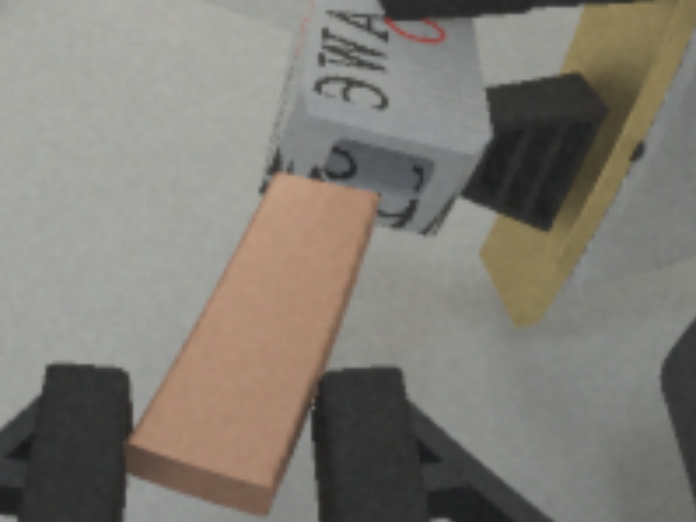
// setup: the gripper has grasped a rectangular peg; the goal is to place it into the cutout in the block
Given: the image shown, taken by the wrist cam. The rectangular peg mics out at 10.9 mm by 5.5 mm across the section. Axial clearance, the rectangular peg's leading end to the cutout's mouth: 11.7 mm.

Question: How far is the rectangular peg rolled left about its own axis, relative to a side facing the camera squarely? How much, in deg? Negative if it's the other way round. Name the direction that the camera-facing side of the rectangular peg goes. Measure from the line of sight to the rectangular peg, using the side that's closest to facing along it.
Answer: +10
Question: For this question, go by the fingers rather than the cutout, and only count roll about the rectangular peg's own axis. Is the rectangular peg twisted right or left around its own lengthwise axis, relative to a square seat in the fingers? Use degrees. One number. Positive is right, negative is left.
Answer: +1
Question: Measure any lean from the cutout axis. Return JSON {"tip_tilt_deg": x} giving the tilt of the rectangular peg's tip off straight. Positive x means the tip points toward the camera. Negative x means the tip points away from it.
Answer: {"tip_tilt_deg": -2}
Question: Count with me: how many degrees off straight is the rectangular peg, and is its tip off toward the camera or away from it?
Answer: 2 degrees, away from the camera.
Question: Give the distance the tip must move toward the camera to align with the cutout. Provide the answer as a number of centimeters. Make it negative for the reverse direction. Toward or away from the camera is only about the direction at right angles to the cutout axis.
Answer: -0.56
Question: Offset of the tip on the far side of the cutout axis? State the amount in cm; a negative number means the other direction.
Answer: -0.56
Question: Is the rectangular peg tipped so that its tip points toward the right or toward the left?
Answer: Its tip points toward the right.
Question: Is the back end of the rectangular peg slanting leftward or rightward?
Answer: It slants leftward.
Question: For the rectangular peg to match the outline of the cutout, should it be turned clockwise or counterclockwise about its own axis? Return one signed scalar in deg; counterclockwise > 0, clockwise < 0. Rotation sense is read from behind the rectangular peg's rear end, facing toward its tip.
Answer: -12
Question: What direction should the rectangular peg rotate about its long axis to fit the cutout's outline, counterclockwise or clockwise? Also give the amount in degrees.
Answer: 12 degrees clockwise
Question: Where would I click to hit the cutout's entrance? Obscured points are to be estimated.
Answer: (378, 170)
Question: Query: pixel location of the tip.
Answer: (323, 202)
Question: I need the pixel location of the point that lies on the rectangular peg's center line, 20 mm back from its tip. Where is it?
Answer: (261, 347)
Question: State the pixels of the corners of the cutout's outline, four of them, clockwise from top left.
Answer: (337, 136), (440, 161), (417, 202), (318, 178)
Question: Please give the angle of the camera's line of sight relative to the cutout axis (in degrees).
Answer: 42
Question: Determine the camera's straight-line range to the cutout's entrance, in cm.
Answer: 9.8 cm
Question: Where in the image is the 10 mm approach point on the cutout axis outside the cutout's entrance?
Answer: (375, 230)
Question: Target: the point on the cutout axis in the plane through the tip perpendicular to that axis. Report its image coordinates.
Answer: (375, 241)
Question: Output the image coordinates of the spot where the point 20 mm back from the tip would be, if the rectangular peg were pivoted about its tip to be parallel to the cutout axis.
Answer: (301, 358)
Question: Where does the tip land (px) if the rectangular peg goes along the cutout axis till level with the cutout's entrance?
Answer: (332, 132)
